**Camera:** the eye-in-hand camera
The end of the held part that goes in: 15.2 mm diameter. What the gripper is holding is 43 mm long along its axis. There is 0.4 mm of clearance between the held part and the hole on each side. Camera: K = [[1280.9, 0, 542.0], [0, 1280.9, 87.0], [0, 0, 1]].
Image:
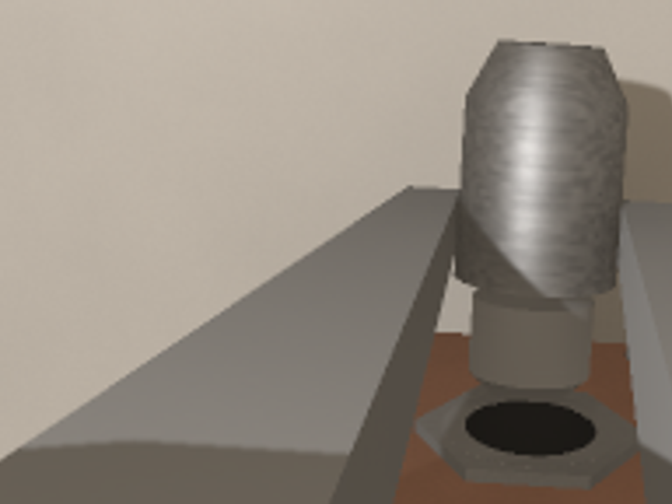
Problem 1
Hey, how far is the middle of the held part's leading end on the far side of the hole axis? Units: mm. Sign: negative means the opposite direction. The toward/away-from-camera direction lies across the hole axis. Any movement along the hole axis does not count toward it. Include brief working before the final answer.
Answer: Tip at (527, 388), hole at (530, 427)
Gap along the axis ≈ 2.3 mm
Pushed straight in, it lands at (526, 405)
Its miss has a component of 21.3 px further from the camera
Scale that way ≈ 3.32 px/mm
Offset = 21.3 / 3.32 = 6.4 mm
Answer: 6.4
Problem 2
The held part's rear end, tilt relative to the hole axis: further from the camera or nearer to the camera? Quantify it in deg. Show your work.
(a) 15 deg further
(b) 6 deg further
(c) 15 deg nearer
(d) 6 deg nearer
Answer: Tip at (527, 388)
30 mm back along its center line: (543, 151)
If it were straight, that would be at (542, 155)
The difference has a component of 4.8 px further from the camera
At about 1.68 px/mm, that's 4.8 / 1.68 = 2.9 mm
Its rear end leans asin(2.9 / 30) = 6° that way, so its tip points nearer to the camera
Answer: b
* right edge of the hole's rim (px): (596, 431)
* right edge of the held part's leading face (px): (569, 391)
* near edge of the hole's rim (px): (528, 456)
